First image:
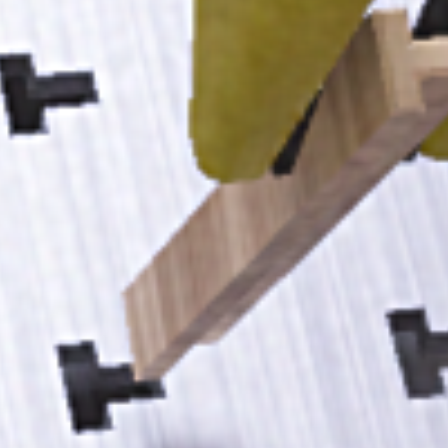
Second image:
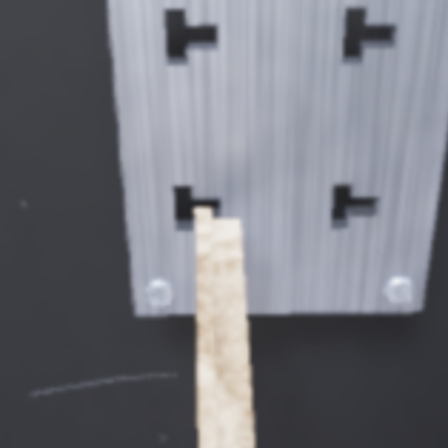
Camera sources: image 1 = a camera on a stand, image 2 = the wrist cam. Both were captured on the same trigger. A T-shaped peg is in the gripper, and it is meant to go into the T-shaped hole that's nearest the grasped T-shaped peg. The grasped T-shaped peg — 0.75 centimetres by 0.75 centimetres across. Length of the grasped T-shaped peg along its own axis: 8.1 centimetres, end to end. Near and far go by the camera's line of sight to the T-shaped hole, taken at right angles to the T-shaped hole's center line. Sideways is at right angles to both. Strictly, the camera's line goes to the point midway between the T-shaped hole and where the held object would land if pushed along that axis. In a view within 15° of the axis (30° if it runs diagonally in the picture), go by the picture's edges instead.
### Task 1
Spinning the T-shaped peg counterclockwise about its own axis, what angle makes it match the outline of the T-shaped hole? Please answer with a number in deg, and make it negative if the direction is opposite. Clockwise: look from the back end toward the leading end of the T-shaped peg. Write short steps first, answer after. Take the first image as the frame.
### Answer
Across its leading end, its midline runs from (164, 295) to (176, 371)
Matched to the T-shaped hole, that would run from (164, 295) to (176, 371)
So it's rolled about 0°
Answer: 0

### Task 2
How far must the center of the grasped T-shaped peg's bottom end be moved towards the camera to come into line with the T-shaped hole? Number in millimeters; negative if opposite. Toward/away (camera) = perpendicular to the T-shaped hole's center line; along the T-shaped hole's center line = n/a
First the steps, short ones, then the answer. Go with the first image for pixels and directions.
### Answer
The first image: leading end at (170, 333), T-shaped hole at (113, 384)
The second image: leading end at (218, 223), T-shaped hole at (197, 208)
Let g be the gap along the axis, d the offset away from the first image's camera, and s the offset to the right in the first image
s ≈ 3.2 mm
In the first image it looks 5.5 mm out along the axis: 0.47 g + 0.88 d - 0.01 s = 5.5
In the second image it looks 2.4 mm out along the axis: 0.38 g - 0.85 d + 0.37 s = 2.4
Solving: g = 7.9 mm, d = 2.1 mm
Answer: 2.1

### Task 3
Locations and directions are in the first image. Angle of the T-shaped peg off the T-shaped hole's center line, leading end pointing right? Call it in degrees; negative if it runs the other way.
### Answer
-7

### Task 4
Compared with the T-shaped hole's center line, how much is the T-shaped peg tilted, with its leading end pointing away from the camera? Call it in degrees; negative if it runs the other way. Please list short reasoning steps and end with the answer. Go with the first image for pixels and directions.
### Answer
Leading end at (170, 333)
50 mm back along its center line: (322, 175)
If it were straight, that would be at (277, 25)
The difference has a component of 118.1 px towards the camera
At about 11.52 px/mm, that's 118.1 / 11.52 = 10.3 mm
Its back end leans asin(10.3 / 50) = 12° that way, so its leading end points away from the camera
Answer: 12
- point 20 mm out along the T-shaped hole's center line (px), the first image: (149, 273)
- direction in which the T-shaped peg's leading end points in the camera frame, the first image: [-0.08, 0.29, 0.95]
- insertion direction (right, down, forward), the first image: [-0.03, 0.51, 0.86]
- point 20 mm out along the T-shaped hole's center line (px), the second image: (195, 256)
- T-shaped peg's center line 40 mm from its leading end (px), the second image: (224, 395)
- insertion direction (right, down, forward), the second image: [-0.02, -0.62, 0.78]
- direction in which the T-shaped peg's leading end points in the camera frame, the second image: [-0.04, -0.79, 0.61]
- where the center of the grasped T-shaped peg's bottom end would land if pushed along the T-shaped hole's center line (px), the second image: (218, 206)
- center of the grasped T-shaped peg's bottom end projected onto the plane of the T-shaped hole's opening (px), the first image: (156, 375)
